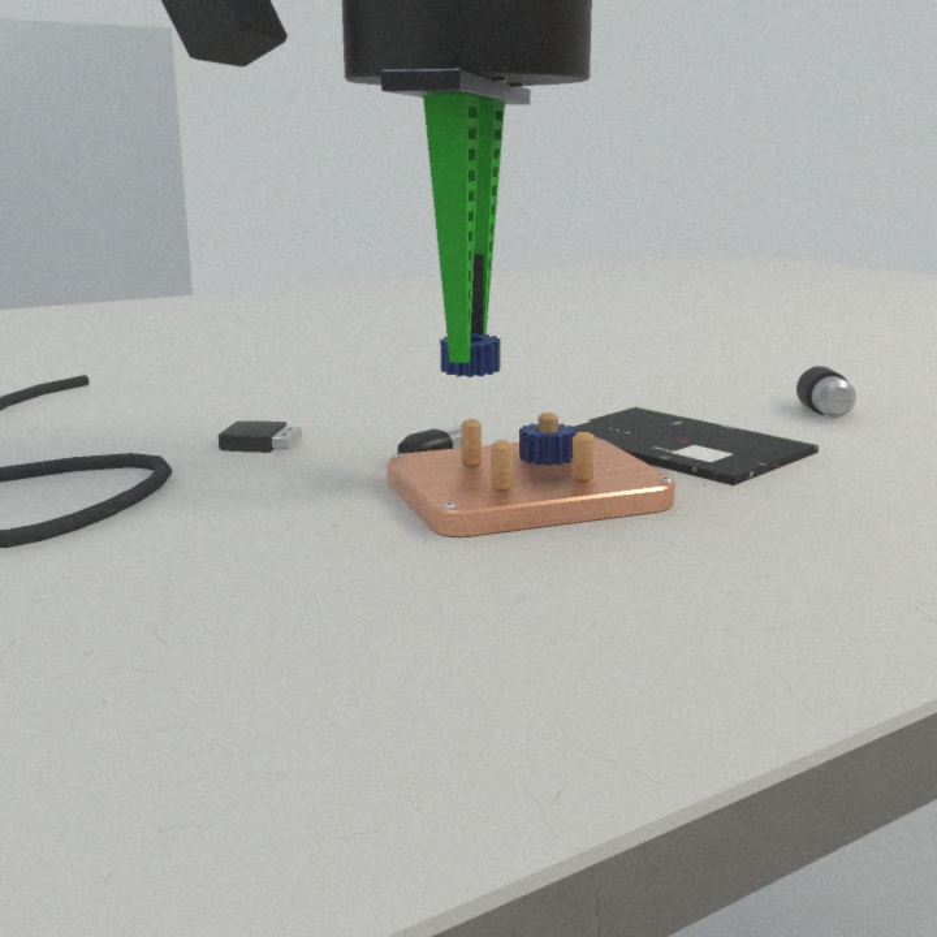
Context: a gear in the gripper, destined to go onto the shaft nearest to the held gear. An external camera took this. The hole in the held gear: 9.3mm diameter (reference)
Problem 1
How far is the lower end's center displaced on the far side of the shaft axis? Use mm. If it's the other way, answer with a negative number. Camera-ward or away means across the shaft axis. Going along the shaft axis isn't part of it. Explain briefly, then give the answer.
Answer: Lower end at [470, 369], shaft at [471, 420]
Gap along the axis ≈ 19.8 mm
Pushed straight on, it lands at [470, 420]
Its miss has a component of 0.2 px further from the camera
Scale that way ≈ 0.66 px/mm
Offset = 0.2 / 0.66 = 0.3 mm
=> 0.3

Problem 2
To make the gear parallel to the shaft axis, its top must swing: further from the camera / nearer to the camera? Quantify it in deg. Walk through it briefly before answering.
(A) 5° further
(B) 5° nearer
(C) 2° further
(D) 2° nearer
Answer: If it were straight, the gear would be seen about 78° from end-on
It's seen about 76° from end-on
Its top leans 78 - 76 = 2° nearer to the camera, so its lower end points further from the camera
=> C
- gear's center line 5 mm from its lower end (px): [470, 356]
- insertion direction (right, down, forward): [0.00, 0.96, 0.29]
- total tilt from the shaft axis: 3°
